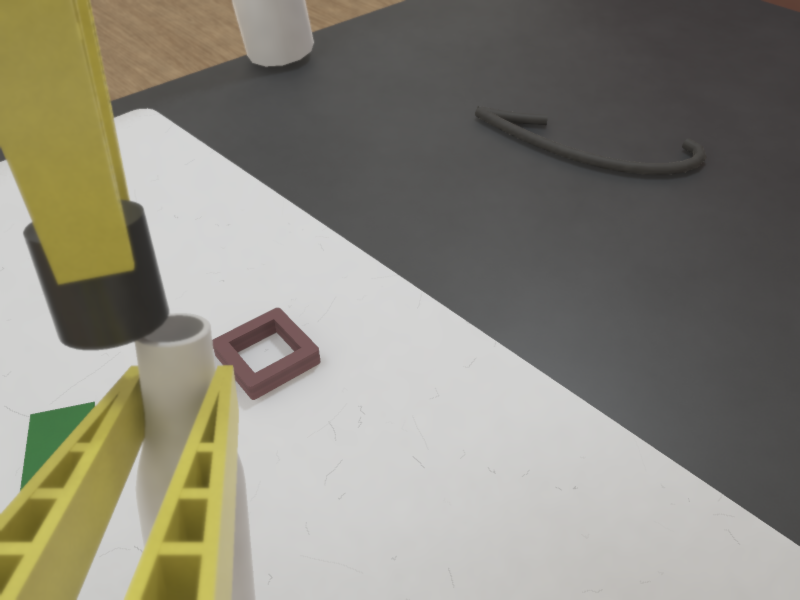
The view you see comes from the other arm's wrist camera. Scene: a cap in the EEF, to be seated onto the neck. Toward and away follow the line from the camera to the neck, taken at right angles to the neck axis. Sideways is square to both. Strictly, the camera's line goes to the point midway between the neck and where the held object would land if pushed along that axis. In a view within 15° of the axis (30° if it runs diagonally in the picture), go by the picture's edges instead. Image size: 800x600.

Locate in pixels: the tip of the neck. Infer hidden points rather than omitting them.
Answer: (172,328)
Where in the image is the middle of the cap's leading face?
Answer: (115,323)
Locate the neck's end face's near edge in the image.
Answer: (176,344)
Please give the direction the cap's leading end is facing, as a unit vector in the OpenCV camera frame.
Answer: [0.08, 0.88, 0.47]
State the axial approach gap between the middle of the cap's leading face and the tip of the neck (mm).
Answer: 2.3
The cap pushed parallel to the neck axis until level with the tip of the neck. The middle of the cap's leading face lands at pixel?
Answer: (117,334)
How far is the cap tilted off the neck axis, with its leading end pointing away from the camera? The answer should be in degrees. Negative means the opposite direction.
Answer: 1
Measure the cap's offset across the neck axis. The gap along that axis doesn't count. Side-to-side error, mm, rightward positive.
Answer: -9.3 mm
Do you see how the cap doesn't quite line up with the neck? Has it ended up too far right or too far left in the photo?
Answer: It's ended up too far left.
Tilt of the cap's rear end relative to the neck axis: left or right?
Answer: Left
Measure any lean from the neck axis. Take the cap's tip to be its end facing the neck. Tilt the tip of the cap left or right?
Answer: Left
